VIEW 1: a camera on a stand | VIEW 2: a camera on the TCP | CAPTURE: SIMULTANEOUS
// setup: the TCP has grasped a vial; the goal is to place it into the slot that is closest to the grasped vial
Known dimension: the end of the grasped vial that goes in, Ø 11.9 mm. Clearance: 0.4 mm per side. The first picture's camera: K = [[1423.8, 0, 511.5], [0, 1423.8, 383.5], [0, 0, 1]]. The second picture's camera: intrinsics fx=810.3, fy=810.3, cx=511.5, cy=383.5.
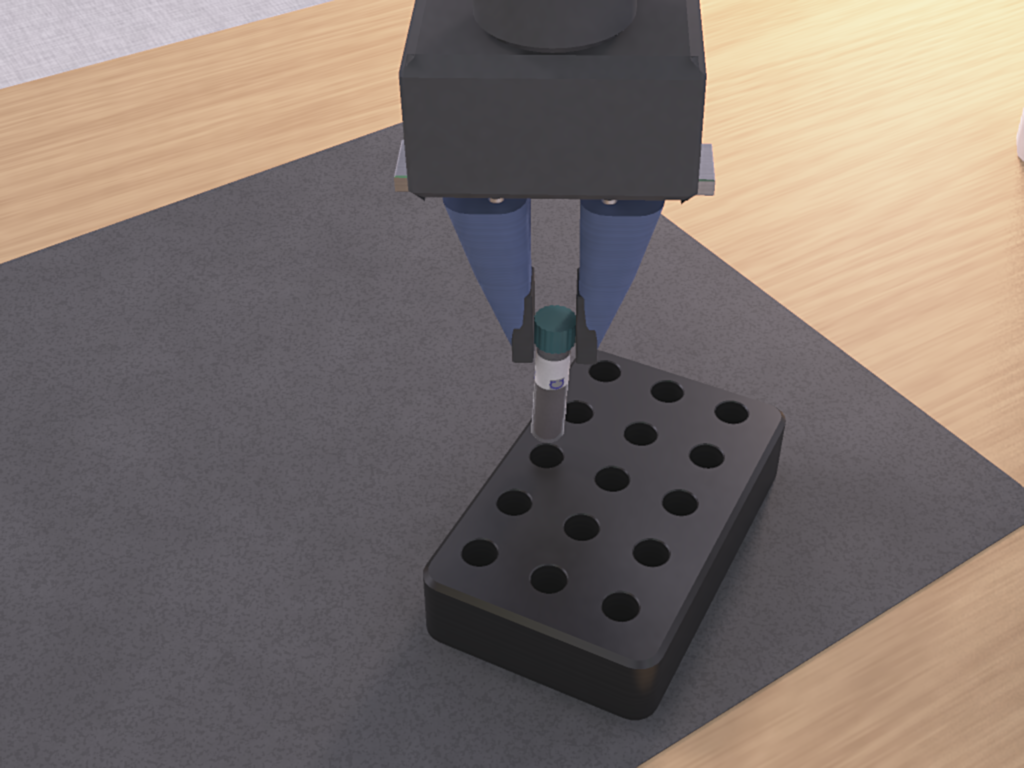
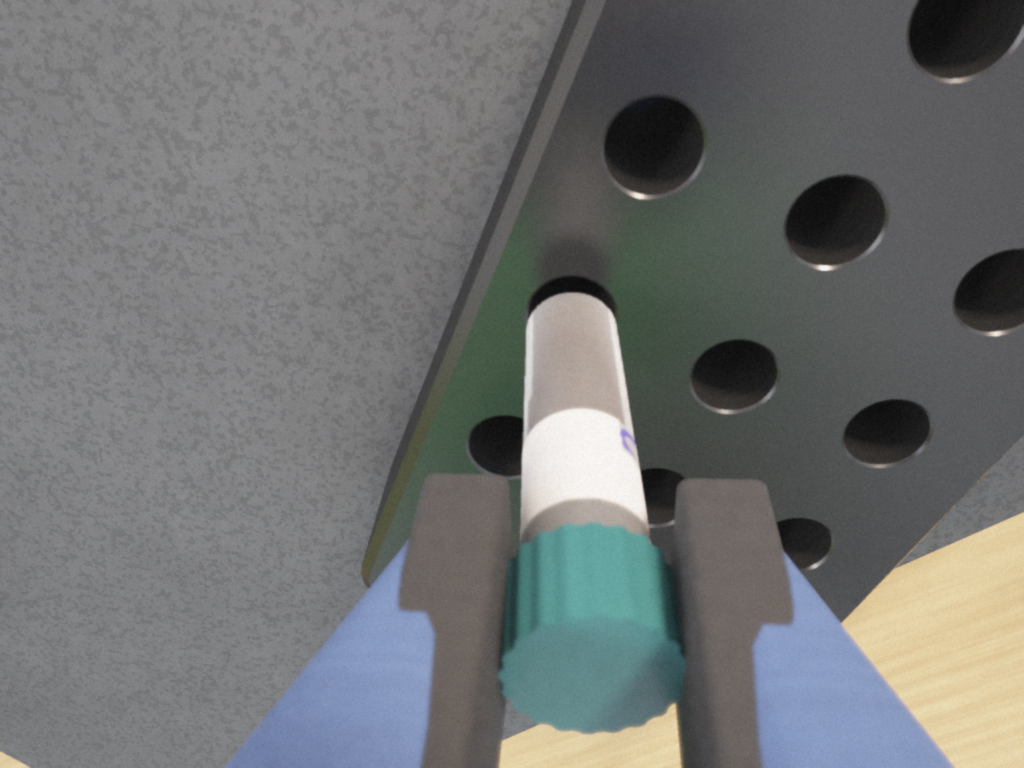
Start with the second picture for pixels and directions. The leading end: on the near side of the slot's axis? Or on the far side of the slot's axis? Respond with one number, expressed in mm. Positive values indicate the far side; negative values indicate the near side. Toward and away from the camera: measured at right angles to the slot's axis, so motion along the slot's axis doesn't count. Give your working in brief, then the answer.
The second picture: leading end at (571, 329), slot at (571, 316)
The first picture: leading end at (547, 432), slot at (546, 455)
Let g be the gap along the axis, d the offset away from the second picture's camera, and s the offset to the right in the second picture
s ≈ 0.0 mm
In the second picture it looks 1.6 mm out along the axis: 0.49 g + 0.87 d = 1.6
In the first picture it looks 8.4 mm out along the axis: 0.71 g - 0.7 d - 0.03 s = 8.4
Solving: g = 8.8 mm, d = -3.1 mm
=> -3.1
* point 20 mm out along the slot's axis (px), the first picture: (547, 415)
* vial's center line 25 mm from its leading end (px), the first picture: (551, 381)
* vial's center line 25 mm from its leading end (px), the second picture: (578, 446)
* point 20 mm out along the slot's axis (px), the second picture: (570, 396)
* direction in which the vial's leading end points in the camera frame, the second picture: [0.03, -0.56, 0.83]
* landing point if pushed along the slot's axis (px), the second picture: (571, 297)
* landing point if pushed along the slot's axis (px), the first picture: (547, 449)
